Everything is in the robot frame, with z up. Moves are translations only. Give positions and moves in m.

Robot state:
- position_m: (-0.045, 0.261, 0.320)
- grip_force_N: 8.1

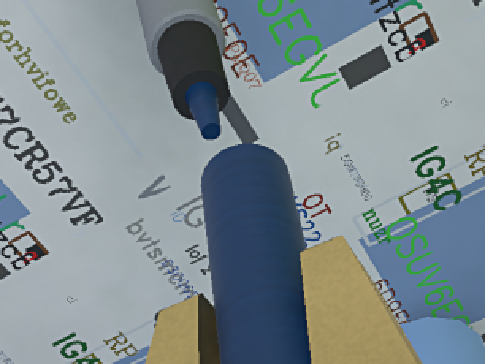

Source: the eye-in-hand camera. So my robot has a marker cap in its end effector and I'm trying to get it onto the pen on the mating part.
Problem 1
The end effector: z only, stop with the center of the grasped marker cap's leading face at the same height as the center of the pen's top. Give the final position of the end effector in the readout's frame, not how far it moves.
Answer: (-0.045, 0.261, 0.310)

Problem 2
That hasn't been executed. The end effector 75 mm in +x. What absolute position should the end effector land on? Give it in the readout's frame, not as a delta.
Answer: (0.030, 0.261, 0.320)
